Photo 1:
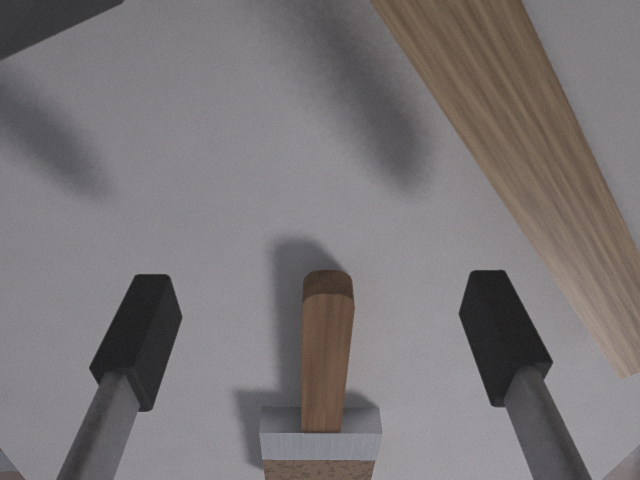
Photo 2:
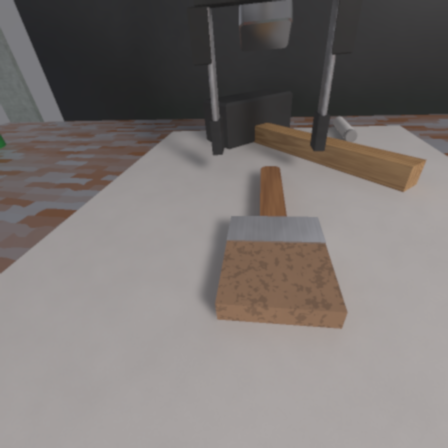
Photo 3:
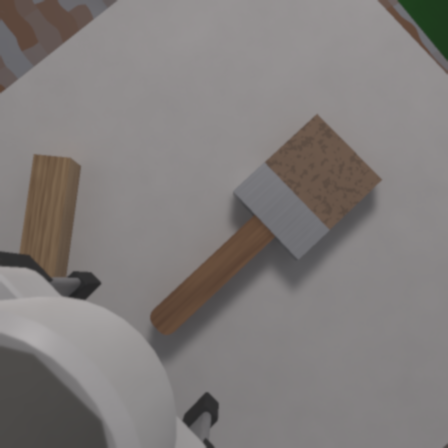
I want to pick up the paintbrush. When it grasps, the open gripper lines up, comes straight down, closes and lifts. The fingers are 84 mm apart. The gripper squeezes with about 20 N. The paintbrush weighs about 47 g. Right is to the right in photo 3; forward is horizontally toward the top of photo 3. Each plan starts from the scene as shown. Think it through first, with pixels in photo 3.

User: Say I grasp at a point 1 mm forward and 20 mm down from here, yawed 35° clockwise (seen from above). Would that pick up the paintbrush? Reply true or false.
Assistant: Open fingertips: (136, 273) and (160, 413)
Their height above the table: 4 mm
Way in: clear.
The fingers overlap it by 8 mm from their tips.
They only catch its edge, so the first finger pushes it aside.
Answer: false

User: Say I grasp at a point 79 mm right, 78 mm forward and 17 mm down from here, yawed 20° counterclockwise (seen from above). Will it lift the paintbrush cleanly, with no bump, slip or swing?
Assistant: Open fingertips: (215, 186) and (340, 243)
Their height above the table: 7 mm
Way in: clear.
The fingers overlap it by 6 mm from their tips.
Width at the pads: 63 mm
Once gripped, the pads press on it about 10° from head-on.
Weight: about 47 g
Center of mass: (274, 217), 5 mm horizontally from the middle of where it's gripped
The pads can hold that.
Answer: Yes.

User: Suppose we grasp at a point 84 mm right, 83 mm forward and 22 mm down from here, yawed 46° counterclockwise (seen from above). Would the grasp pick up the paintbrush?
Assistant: Open fingertips: (218, 209) and (353, 206)
Their height above the table: 2 mm
Way in: a finger hits the paintbrush at (370, 189).
Answer: No

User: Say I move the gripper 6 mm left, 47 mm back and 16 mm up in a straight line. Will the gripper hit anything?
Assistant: Path of the gripper's tip: (142, 348) to (122, 444)
Height above the table: 24 mm to 40 mm
Nothing is in the way.
Answer: No

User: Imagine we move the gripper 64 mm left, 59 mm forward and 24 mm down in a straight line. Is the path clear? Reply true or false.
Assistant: Path of the gripper's tip: (142, 348) to (48, 246)
Height above the table: 24 mm to -1 mm
After 13 mm, a finger hits the mallet at (52, 278).
Answer: false

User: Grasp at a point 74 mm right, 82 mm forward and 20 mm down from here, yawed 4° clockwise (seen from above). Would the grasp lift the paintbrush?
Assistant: Open fingertips: (224, 159) and (314, 260)
Their height above the table: 3 mm
Way in: clear.
The fingers overlap it by 10 mm from their tips.
Width at the pads: 56 mm
Once gripped, the pads press on it head-on.
Weight: about 47 g
Center of mass: (274, 217), 0 mm horizontally from the middle of where it's gripped
The pads can hold that.
Answer: Yes.

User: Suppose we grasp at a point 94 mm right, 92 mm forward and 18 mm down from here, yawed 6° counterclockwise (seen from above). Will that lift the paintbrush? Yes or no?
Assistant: Open fingertips: (248, 151) and (356, 234)
Their height above the table: 6 mm
Way in: clear.
The fingers overlap it by 7 mm from their tips.
Width at the pads: 59 mm
Once gripped, the pads press on it about 10° from head-on.
Weight: about 47 g
Center of mass: (274, 217), 21 mm horizontally from the middle of where it's gripped
The pads can hold that.
Answer: Yes

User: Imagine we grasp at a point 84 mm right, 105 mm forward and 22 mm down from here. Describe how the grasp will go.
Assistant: Open fingertips: (237, 127) and (333, 219)
Their height above the table: 2 mm
Way in: a finger hits the paintbrush at (328, 229).
Answer: A finger hits the paintbrush on the way in.
